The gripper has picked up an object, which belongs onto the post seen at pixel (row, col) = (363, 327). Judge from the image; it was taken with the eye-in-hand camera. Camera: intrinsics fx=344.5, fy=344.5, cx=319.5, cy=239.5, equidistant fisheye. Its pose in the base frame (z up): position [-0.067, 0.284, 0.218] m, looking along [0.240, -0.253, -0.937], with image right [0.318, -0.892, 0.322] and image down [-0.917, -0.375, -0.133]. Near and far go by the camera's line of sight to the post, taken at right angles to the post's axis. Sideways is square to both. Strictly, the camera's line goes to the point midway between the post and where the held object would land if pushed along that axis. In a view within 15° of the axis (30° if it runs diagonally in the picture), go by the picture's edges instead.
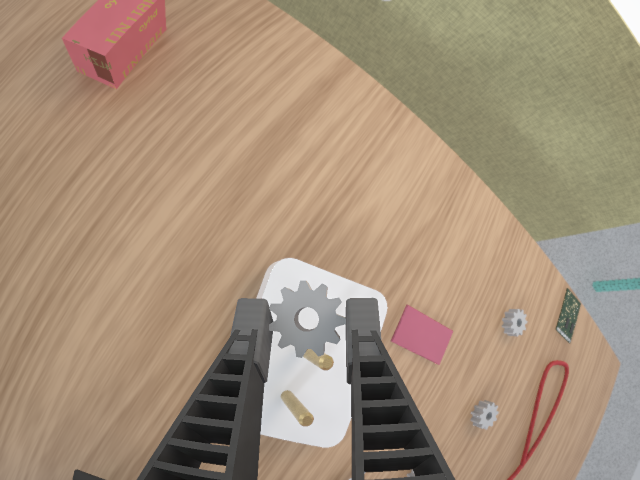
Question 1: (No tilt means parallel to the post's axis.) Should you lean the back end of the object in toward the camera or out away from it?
away
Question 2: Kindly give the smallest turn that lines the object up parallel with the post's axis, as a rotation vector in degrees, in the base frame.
[21, 5, 0]
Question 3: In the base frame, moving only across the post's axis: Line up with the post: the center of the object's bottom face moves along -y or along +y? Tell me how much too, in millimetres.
27.8 mm -y
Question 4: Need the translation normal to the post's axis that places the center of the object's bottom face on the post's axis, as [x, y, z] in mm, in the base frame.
[-17.5, -27.8, 0.0]
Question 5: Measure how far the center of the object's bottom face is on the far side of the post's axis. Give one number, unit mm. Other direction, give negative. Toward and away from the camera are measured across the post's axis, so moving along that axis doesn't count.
-29.8
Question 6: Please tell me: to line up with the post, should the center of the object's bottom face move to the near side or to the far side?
far side
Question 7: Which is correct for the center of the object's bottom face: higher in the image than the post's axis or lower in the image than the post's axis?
higher
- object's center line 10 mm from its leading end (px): (306, 319)
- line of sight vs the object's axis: 5.2 deg
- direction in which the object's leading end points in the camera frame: [0.05, 0.19, 0.98]
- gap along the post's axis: 37.2 mm
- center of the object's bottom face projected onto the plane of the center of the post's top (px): (285, 311)
